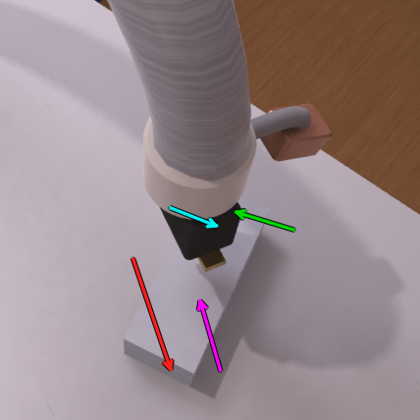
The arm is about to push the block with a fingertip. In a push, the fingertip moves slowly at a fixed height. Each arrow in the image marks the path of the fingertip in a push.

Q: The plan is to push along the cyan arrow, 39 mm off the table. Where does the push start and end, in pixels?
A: From (170, 207) to (216, 225)

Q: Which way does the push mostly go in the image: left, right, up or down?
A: right

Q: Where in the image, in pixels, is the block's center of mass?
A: (198, 280)

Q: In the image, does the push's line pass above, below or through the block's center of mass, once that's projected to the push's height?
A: Above it

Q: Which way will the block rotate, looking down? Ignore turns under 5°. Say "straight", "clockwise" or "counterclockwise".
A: clockwise
